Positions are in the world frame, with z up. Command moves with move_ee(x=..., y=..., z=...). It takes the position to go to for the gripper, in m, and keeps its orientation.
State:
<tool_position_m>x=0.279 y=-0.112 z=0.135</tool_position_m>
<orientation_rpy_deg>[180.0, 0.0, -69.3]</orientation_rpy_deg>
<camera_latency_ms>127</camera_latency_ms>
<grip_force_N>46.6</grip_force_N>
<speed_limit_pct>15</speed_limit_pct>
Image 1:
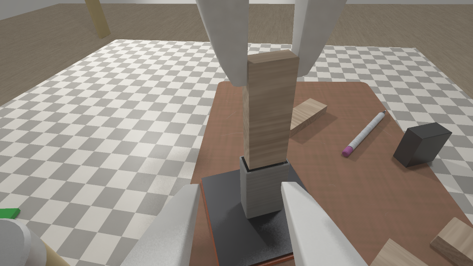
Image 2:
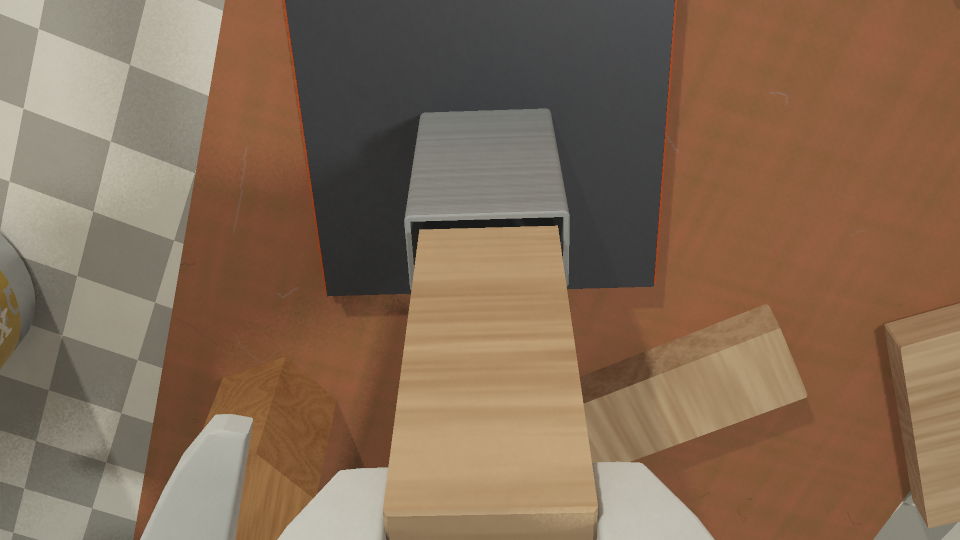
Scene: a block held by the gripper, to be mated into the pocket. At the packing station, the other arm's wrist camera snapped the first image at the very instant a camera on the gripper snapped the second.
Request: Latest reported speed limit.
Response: 15%
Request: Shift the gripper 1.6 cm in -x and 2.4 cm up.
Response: move_ee(x=0.263, y=-0.112, z=0.159)
